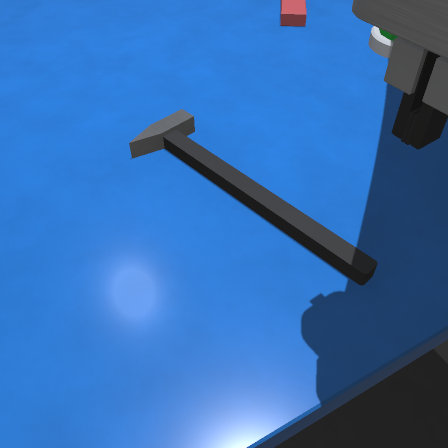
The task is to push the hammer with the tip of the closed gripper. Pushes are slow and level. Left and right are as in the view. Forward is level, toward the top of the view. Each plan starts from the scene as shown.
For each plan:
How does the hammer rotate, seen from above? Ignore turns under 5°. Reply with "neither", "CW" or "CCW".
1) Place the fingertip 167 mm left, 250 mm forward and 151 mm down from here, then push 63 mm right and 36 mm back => CW
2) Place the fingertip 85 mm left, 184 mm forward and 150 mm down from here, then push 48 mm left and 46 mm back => CW
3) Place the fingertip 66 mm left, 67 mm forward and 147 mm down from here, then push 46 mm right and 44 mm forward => CCW
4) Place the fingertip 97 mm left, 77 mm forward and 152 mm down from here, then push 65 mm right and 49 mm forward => CCW
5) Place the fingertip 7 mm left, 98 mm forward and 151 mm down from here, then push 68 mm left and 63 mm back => CW
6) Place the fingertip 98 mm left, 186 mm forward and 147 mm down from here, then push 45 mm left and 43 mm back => CW
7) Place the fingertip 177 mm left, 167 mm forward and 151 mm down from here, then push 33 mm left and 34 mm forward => CW
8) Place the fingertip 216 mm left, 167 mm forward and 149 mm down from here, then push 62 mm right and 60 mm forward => CW
